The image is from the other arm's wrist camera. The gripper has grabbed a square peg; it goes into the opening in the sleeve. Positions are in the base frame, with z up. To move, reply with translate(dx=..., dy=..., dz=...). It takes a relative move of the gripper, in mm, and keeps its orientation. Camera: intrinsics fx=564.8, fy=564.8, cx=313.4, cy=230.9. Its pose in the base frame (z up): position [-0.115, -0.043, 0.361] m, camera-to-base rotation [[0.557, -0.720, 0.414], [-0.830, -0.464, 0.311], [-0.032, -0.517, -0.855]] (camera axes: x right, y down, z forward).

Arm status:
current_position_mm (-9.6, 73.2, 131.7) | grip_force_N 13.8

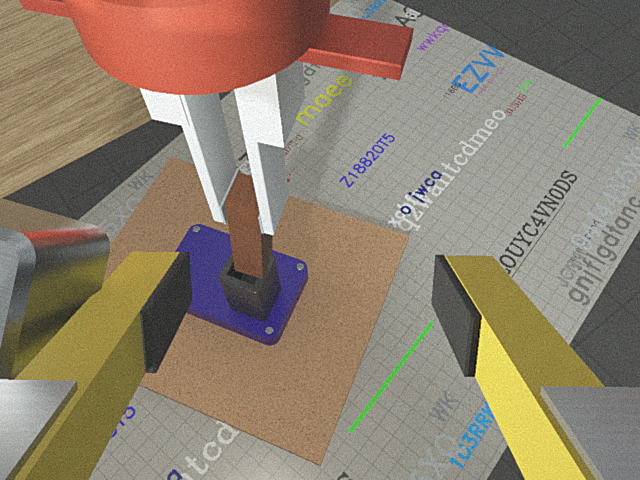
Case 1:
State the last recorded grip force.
13.8 N

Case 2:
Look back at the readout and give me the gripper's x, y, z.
(-9.6, 73.2, 131.7)
